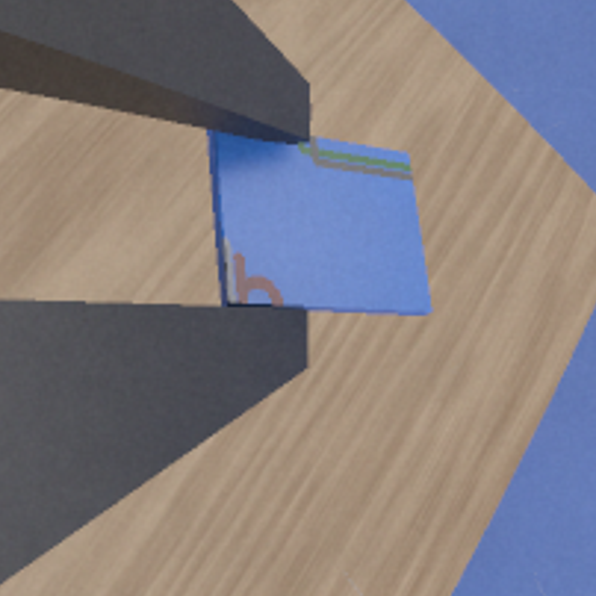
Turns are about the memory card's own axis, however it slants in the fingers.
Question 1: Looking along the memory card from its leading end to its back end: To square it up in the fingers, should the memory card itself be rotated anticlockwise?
yes
